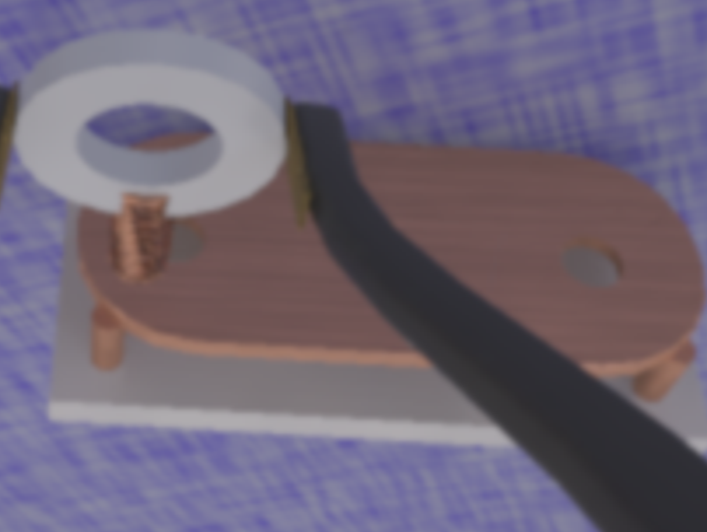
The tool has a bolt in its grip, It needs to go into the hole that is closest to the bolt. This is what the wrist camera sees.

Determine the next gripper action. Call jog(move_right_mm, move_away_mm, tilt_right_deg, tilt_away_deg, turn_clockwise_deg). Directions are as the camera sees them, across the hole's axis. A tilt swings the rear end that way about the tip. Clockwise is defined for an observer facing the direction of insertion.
jog(4.6, 12.3, 0, 6, 0)

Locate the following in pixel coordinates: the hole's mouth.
x=174, y=237

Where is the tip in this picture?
x=139, y=259

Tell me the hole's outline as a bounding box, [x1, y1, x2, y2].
[144, 213, 205, 263]

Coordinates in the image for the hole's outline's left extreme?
x=144, y=234

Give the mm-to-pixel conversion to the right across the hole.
6.9

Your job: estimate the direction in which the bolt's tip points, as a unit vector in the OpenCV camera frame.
[-0.02, 0.51, 0.86]

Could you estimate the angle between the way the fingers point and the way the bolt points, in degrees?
60.8°

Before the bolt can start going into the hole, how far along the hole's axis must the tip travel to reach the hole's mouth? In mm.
11.5 mm

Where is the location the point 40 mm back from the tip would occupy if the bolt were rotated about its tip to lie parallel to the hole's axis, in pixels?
x=156, y=48

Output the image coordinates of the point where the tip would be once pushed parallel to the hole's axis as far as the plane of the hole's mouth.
x=135, y=305
